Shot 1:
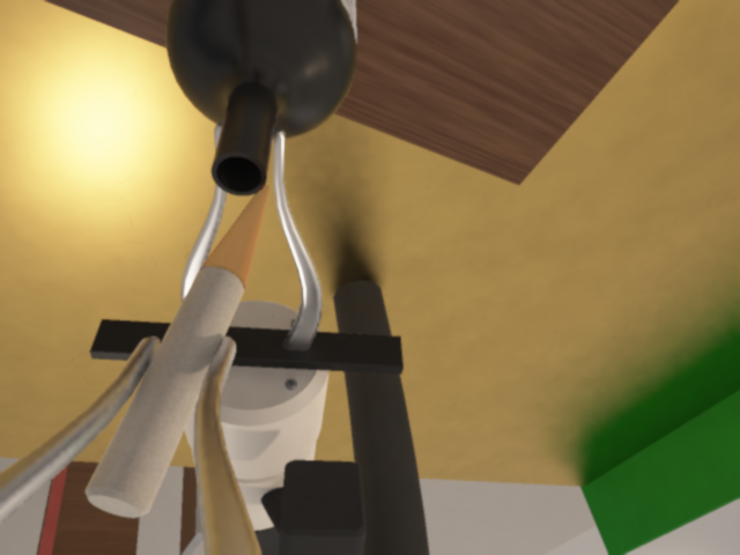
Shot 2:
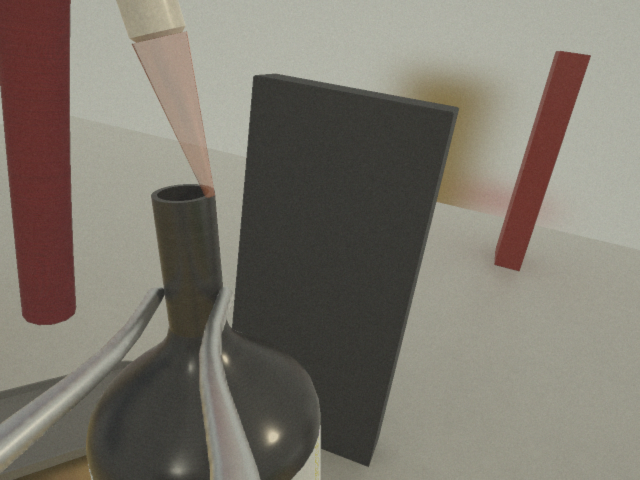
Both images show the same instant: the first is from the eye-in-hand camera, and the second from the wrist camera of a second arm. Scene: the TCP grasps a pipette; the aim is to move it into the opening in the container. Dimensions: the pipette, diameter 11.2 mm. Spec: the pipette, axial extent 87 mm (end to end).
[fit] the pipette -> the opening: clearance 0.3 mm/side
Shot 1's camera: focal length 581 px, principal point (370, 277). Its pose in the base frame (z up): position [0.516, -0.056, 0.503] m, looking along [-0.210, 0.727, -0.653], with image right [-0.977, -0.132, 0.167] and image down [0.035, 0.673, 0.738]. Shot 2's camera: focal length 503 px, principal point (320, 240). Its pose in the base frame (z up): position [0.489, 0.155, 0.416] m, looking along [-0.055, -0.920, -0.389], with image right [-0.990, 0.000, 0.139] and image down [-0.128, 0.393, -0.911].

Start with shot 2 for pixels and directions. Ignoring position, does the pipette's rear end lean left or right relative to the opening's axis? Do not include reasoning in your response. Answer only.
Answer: Left

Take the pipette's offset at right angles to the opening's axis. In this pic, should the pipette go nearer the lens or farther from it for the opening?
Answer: Farther

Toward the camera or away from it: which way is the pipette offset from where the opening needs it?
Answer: Toward

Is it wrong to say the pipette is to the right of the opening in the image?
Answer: No
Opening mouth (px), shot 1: (239, 174)
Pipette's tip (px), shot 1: (265, 187)
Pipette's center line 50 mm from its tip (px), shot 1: (196, 334)
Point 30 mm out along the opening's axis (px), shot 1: (223, 255)
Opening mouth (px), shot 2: (183, 192)
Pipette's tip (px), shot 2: (210, 195)
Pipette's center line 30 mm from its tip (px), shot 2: (166, 59)
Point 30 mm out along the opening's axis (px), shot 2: (168, 57)
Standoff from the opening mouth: 0.4 mm
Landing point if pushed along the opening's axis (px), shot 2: (210, 197)
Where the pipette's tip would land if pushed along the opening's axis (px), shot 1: (265, 186)

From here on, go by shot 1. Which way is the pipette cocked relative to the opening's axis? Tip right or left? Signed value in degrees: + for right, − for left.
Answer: 11
